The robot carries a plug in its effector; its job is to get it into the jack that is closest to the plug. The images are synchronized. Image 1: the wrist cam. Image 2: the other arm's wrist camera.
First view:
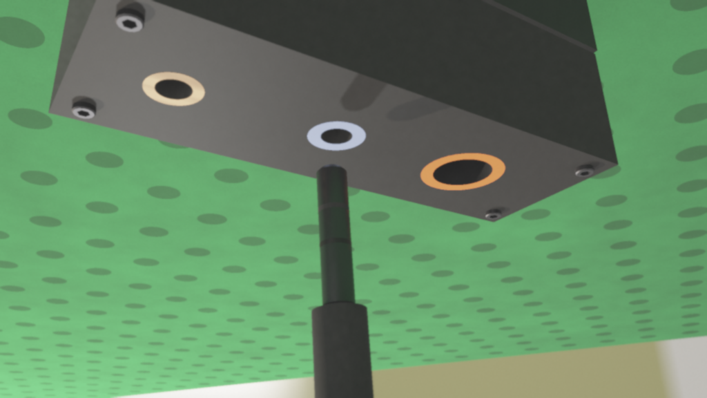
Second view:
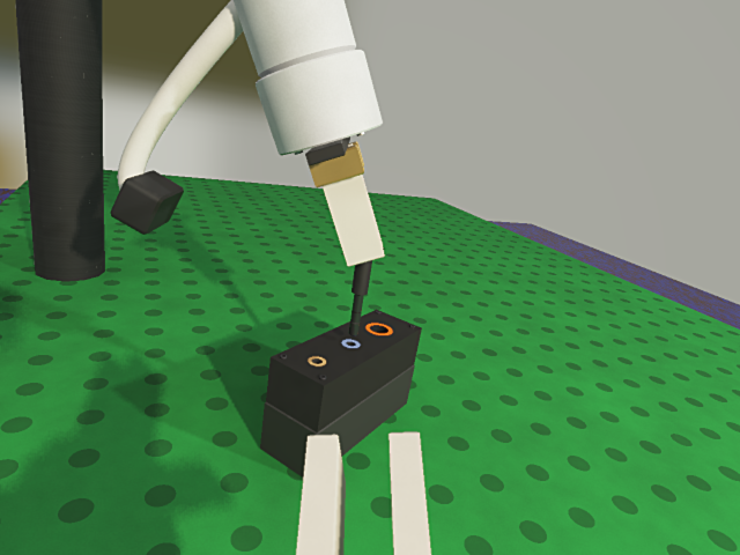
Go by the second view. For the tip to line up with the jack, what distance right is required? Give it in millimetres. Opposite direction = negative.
-0.5

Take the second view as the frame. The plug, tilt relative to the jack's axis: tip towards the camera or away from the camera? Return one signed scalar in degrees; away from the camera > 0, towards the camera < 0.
-2

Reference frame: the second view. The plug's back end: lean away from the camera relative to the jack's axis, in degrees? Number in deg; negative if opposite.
2

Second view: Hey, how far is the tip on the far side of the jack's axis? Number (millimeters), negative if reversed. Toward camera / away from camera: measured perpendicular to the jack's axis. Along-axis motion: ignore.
-1.2

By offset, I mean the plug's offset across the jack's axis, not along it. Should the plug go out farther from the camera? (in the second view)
Yes

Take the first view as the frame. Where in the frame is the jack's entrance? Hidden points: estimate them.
[336, 136]

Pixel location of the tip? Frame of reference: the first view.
[331, 169]

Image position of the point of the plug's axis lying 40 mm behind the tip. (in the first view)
[342, 363]

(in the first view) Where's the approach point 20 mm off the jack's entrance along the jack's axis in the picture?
[338, 224]

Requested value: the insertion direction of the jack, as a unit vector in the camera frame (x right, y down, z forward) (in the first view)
[-0.03, -0.91, 0.40]

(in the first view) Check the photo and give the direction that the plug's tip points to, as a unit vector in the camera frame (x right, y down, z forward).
[-0.06, -0.91, 0.41]

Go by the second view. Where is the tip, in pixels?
[353, 334]

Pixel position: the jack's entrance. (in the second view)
[350, 343]

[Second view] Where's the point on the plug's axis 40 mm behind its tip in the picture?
[361, 277]

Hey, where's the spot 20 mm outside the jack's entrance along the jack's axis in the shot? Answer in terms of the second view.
[355, 316]

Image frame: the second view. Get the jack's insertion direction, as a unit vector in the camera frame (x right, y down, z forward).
[-0.16, 0.93, 0.32]

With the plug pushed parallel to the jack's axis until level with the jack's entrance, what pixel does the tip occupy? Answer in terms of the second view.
[351, 344]

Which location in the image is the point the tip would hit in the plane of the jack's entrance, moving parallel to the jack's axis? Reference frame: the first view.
[330, 137]
